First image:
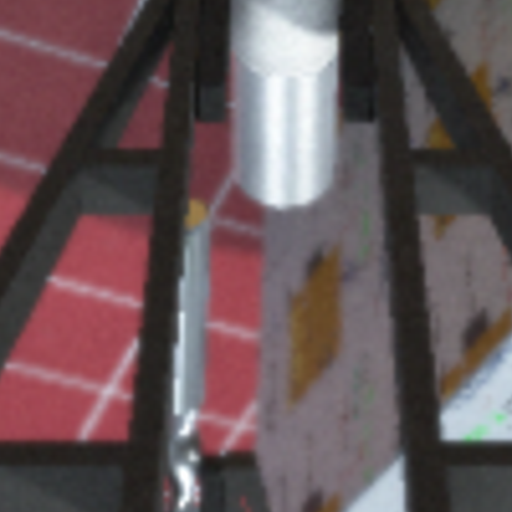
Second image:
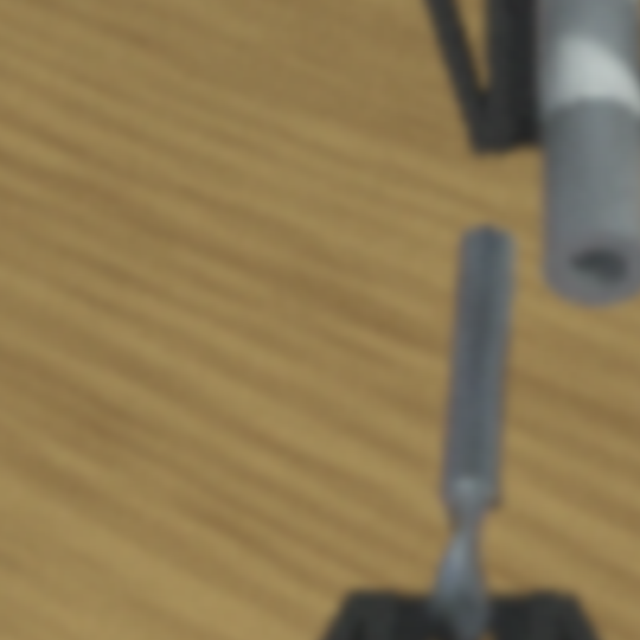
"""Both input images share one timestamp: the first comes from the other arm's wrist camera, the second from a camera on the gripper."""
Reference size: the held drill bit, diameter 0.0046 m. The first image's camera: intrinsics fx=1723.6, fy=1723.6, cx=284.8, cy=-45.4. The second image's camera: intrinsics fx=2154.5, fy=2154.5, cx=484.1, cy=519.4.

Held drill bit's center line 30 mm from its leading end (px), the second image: x=466, y=557
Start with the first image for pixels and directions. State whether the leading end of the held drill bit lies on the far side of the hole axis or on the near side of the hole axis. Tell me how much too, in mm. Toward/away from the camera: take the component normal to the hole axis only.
Near side, 4 mm
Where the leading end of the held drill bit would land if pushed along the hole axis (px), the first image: x=185, y=205
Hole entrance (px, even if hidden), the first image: x=283, y=170
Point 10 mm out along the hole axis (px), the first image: x=283, y=246
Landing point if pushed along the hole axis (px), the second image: x=487, y=233
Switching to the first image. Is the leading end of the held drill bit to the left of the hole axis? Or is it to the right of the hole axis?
Left
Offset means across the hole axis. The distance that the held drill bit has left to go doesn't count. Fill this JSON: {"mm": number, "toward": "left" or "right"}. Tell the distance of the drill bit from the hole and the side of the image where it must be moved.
{"mm": 9, "toward": "right"}
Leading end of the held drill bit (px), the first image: x=186, y=212
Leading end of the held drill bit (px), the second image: x=487, y=241
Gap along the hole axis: 1 mm
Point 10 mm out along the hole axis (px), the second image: x=601, y=367
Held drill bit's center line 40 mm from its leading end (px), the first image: x=179, y=491
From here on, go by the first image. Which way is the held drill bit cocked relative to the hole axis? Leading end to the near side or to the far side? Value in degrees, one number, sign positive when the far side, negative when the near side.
+1
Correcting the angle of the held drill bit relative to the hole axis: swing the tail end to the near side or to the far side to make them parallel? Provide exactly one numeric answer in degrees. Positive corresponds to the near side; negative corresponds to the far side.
-1
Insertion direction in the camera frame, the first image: [0.01, -0.80, -0.61]
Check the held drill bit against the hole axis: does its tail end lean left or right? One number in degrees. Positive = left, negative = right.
+3
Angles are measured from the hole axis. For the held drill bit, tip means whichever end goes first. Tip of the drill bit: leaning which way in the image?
Right
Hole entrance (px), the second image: x=597, y=269
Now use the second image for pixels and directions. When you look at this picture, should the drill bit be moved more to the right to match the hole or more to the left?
right
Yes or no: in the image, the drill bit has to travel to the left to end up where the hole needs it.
No
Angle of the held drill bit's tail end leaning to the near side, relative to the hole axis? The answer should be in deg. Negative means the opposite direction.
+1
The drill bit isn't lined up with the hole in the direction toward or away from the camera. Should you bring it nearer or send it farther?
Farther
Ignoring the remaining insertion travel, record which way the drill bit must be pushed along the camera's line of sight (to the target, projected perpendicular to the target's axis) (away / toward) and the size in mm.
Away, 5 mm
